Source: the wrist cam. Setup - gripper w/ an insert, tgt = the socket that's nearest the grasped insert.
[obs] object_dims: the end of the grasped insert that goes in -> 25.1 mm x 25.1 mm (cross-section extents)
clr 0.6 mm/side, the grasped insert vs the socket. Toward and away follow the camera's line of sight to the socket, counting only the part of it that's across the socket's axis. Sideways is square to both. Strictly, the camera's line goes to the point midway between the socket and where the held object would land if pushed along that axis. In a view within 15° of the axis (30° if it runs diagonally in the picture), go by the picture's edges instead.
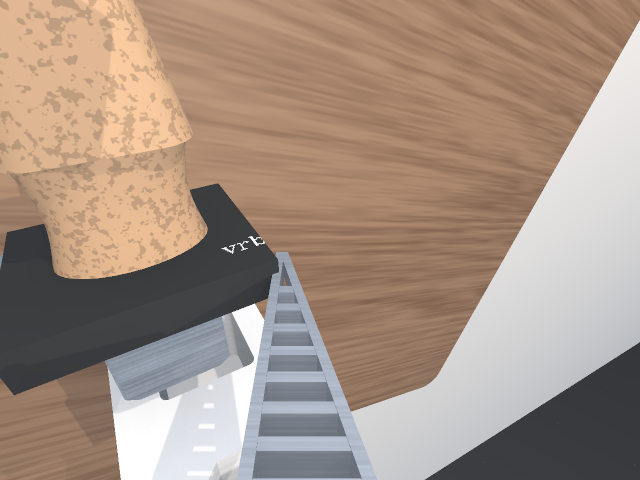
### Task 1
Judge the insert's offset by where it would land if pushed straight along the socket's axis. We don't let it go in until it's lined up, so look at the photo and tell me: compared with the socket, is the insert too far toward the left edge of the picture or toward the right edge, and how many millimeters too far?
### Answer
Toward the left edge, 6.8 mm
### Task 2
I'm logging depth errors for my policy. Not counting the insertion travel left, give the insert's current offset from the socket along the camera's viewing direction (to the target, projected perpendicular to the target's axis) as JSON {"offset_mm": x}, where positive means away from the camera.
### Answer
{"offset_mm": -5.8}
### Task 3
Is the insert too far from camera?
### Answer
No
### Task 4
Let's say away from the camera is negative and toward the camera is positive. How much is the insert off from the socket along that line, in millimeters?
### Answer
+5.8 mm
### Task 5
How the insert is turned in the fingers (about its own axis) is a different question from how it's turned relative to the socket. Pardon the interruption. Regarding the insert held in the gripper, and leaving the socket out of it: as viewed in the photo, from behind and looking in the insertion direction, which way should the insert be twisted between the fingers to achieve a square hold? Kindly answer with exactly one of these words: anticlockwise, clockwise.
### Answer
clockwise
